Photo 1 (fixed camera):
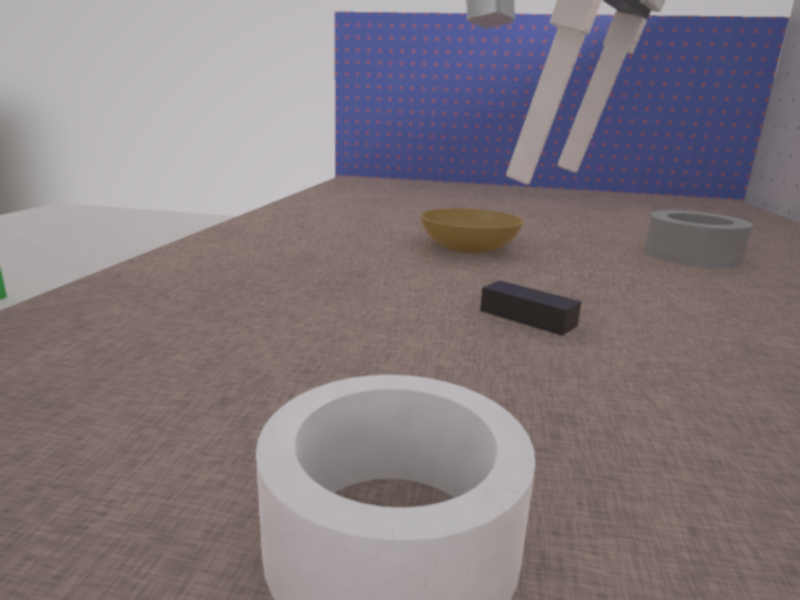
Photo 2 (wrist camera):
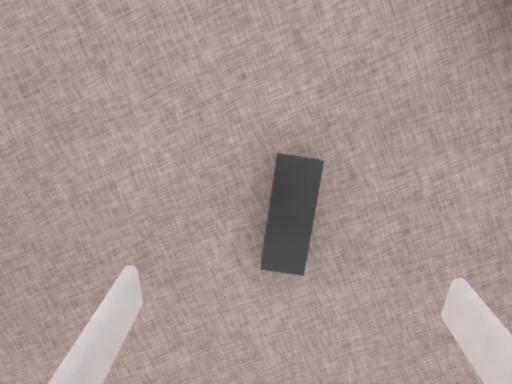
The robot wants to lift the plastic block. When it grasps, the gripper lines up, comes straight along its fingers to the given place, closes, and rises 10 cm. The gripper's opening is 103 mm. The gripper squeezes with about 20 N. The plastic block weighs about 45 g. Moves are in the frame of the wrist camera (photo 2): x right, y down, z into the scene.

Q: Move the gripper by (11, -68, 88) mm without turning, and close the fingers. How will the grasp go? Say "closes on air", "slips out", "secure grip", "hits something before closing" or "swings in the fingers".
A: closes on air

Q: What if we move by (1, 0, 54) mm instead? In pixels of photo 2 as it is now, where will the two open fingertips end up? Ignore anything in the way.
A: (181, 254) and (383, 261)

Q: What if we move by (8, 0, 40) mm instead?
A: (189, 259) and (410, 268)

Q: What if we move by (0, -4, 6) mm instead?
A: (147, 268) and (434, 279)

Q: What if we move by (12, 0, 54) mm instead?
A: (202, 254) and (405, 261)

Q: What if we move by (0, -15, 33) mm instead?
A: (167, 228) and (400, 237)

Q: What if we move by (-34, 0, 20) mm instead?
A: (76, 270) and (329, 280)

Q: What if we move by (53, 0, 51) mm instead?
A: (282, 255) and (490, 262)

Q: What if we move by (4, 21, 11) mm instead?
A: (162, 330) and (438, 342)
